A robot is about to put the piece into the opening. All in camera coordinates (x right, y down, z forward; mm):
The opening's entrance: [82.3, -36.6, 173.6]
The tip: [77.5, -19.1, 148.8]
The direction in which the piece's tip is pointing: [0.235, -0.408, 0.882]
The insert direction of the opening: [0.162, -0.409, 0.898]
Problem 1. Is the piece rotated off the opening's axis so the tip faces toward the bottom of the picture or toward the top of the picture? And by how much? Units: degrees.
0°

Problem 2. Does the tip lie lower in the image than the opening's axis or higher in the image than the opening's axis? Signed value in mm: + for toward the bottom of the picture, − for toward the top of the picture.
5.8

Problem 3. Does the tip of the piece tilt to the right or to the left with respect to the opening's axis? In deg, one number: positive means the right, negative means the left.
4
